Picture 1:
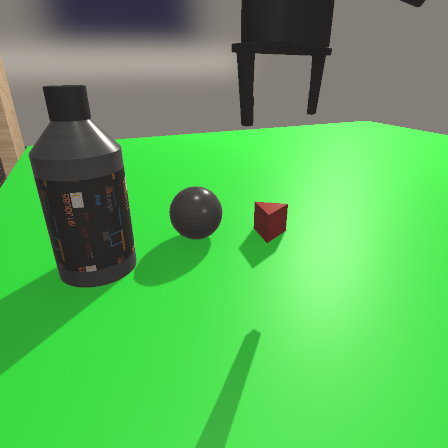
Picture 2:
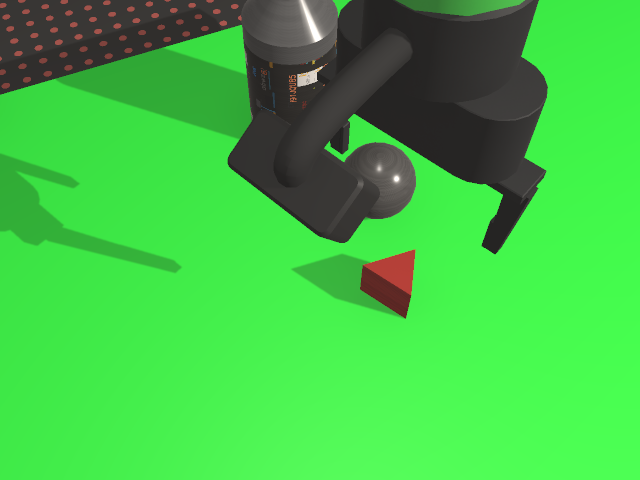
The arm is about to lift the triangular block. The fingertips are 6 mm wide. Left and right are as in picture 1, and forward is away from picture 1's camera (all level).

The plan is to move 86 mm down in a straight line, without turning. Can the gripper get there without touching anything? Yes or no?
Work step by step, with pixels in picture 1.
Path of the gripper's tip: (282, 119) to (276, 207)
Height above the table: 116 mm to 31 mm
Nothing is in the way.
Answer: Yes
